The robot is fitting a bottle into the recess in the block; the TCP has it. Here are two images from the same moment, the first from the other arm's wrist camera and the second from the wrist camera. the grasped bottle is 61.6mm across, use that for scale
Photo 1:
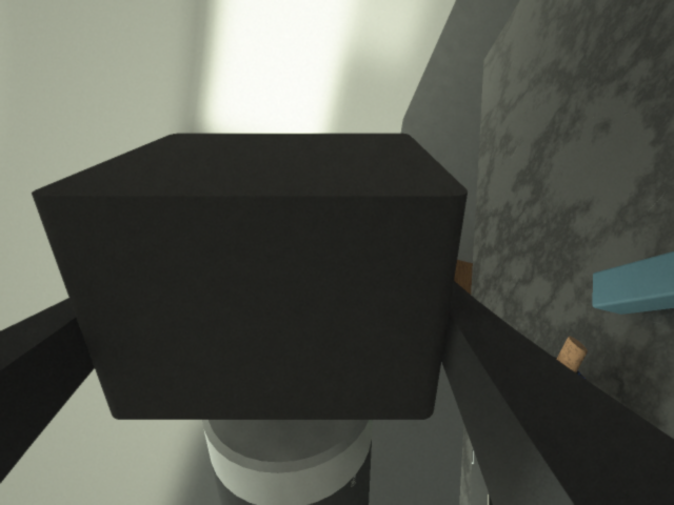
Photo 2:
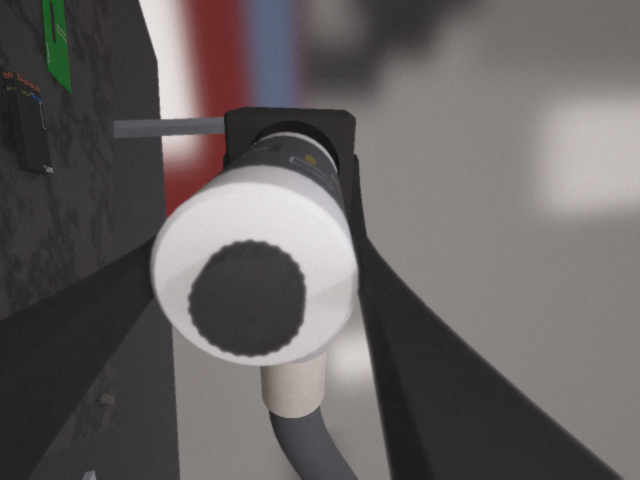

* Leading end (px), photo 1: (289, 389)
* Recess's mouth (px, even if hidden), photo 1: (284, 333)
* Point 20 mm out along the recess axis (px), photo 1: (287, 377)
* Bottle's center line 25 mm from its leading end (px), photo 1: (293, 436)
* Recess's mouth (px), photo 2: (292, 170)
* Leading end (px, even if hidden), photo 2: (288, 183)
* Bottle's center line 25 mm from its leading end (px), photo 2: (284, 194)
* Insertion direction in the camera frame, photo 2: [-0.01, -0.38, 0.92]
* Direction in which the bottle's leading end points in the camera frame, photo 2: [0.00, -0.38, 0.92]
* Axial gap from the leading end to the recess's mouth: 22 mm
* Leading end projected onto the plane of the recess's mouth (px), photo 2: (290, 175)
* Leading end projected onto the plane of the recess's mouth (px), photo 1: (285, 340)
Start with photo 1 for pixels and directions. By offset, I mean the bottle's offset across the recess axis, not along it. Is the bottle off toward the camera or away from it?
toward
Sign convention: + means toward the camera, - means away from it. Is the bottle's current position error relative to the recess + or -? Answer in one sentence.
The error is +.
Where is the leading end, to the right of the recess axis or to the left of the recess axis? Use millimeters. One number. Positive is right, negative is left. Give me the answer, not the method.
0
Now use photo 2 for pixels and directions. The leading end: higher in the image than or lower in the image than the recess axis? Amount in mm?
4 mm lower
